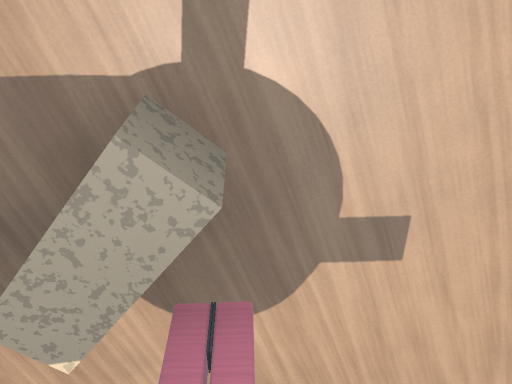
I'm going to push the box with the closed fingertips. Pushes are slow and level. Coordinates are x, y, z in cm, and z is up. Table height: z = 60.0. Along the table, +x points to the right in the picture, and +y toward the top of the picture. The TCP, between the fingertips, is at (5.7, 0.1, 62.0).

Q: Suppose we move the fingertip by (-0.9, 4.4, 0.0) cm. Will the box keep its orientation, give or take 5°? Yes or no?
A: No

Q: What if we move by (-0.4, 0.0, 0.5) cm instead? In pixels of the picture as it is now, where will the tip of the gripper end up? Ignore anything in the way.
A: (199, 326)
